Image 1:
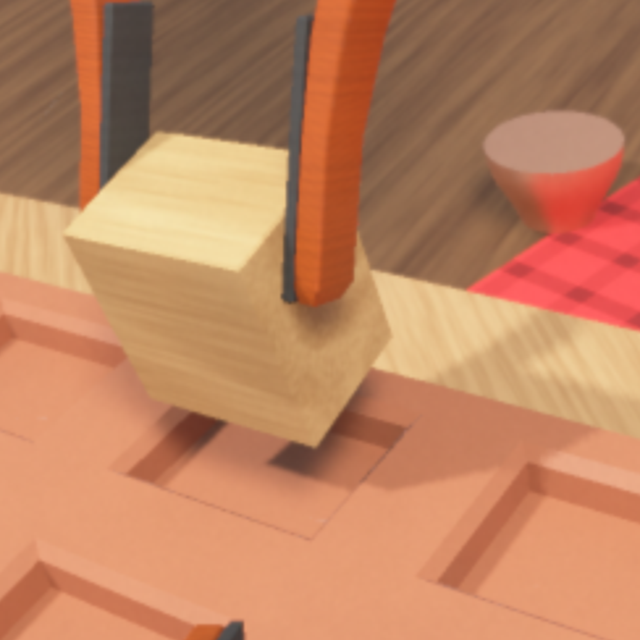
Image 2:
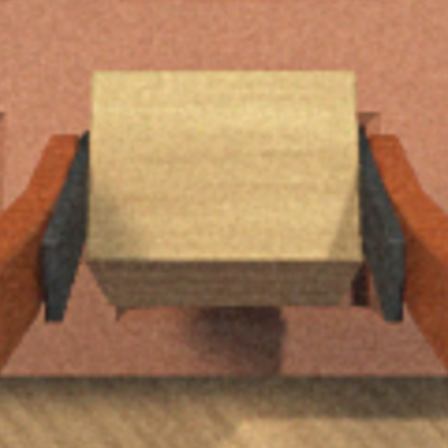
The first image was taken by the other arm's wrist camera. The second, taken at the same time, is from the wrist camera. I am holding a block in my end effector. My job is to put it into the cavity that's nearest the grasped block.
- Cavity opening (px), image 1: (262, 441)
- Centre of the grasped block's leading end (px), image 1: (270, 369)
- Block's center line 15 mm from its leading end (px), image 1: (232, 284)
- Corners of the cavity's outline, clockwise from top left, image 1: (122, 464), (225, 367), (405, 417), (307, 528)
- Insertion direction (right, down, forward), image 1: [0.07, 0.75, 0.66]
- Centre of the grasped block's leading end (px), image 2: (223, 224)
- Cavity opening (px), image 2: (249, 215)
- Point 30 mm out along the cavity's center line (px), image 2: (252, 214)
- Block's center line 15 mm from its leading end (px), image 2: (223, 196)
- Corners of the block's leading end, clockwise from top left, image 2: (115, 147), (332, 147), (337, 306), (110, 306)
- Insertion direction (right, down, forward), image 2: [0.01, 0.18, 0.98]
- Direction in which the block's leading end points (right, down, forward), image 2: [0.00, 0.37, 0.93]
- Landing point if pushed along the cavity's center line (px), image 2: (225, 224)
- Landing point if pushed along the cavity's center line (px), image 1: (286, 441)
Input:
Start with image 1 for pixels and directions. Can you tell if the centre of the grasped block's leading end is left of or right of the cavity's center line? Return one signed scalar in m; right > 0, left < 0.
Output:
0.0031
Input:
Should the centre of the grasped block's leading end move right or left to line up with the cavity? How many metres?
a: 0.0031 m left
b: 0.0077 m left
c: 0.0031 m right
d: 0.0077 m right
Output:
a
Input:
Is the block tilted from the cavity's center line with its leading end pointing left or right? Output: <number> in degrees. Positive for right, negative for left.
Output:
9
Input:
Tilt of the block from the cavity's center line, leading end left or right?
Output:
Right
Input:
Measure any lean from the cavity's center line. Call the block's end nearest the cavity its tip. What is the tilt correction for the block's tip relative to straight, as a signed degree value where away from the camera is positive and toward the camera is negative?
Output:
-8°
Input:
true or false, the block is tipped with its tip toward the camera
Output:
false
